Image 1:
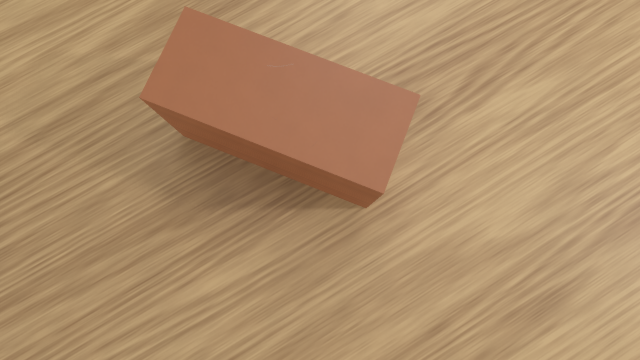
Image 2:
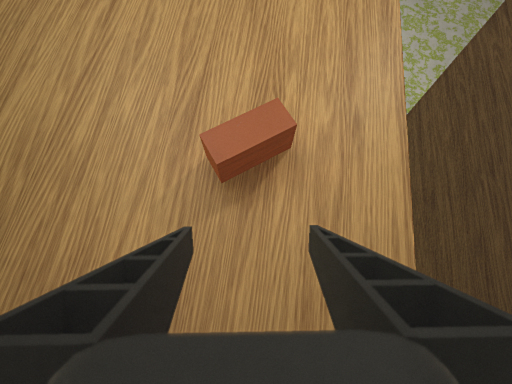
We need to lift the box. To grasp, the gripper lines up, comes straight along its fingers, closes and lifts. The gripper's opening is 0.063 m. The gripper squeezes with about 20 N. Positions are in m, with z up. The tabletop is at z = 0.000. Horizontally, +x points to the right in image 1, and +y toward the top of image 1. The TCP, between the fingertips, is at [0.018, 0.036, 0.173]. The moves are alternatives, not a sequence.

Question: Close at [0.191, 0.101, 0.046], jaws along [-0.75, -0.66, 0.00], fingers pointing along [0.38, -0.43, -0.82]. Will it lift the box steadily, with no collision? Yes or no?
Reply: No

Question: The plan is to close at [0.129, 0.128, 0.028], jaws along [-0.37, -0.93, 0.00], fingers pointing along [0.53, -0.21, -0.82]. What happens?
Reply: It's held firmly, and lifts cleanly.

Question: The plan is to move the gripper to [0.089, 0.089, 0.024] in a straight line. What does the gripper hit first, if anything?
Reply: Nothing
